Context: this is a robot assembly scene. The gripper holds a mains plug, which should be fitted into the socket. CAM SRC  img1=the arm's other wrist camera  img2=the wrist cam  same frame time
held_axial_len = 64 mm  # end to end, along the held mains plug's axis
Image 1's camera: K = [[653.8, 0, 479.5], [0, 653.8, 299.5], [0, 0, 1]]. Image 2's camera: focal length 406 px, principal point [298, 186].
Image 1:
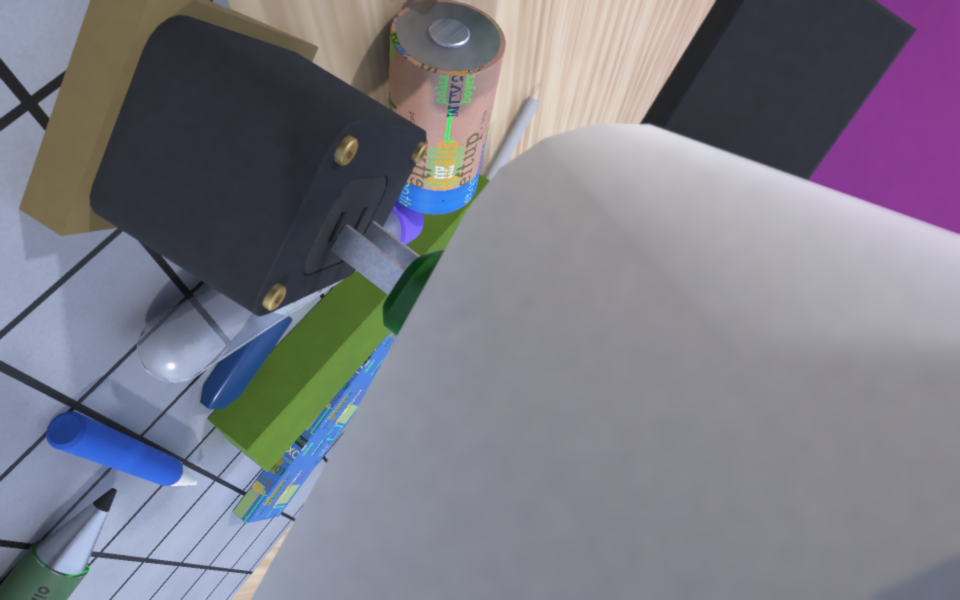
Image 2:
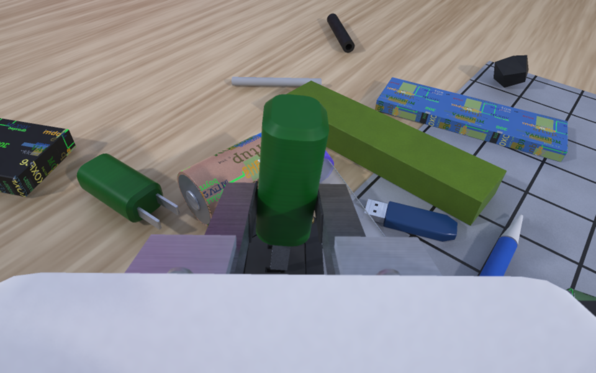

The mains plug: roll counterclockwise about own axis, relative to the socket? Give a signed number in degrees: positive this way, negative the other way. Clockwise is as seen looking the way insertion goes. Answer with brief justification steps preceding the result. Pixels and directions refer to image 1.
Across its tip, its midline runs from [344, 245] to [359, 222]
Matched to the socket, that would run from [344, 245] to [359, 221]
So it's rolled about 1° counterclockwise
Answer: 1
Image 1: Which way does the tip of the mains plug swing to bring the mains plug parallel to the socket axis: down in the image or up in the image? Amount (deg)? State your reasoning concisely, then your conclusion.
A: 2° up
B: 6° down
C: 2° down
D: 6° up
Tip at [352, 233]
10 mm back along its center line: [387, 261]
If it were straight, that would be at [391, 257]
The difference has a component of 4.6 px down in the image
At about 4.66 px/mm, that's 4.6 / 4.66 = 1.0 mm
Its back end leans asin(1.0 / 10) = 6° that way, so its tip points up in the image
Answer: B
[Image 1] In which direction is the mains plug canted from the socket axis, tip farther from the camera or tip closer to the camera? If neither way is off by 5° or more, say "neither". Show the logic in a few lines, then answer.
Tip at [352, 233]
10 mm back along its center line: [387, 261]
If it were straight, that would be at [391, 257]
The difference has a component of 0.6 px closer to the camera
At about 0.95 px/mm, that's 0.6 / 0.95 = 0.6 mm
Its back end leans asin(0.6 / 10) = 3° that way, so its tip points farther from the camera
Answer: neither
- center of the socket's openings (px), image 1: [348, 224]
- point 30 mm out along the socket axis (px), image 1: [465, 296]
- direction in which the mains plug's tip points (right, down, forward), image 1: [-0.79, -0.60, 0.12]
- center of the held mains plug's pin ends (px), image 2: [279, 255]
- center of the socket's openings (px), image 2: [276, 257]
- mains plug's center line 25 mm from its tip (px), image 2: [284, 208]
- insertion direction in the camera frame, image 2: [-0.03, 0.82, 0.57]
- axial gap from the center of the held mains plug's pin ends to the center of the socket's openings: 1.9 mm
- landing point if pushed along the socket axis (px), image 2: [279, 259]
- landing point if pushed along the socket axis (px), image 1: [344, 229]
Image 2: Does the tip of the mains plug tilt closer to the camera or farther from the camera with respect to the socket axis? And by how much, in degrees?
5° farther
